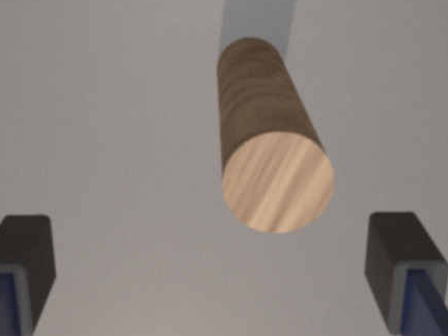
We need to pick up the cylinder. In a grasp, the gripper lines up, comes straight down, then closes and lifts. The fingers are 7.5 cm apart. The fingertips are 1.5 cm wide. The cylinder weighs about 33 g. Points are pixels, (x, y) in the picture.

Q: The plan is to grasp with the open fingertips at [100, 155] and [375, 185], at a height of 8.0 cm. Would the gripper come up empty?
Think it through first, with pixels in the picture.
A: Way in: clear.
The fingers overlap it by 1.9 cm from their tips.
Width at the pads: 2.7 cm
Once gripped, the pads press on it head-on.
Weight: about 33 g
Center of mass: [260, 112], 0.7 cm horizontally from the middle of where it's gripped
The pads can hold that.
Answer: No
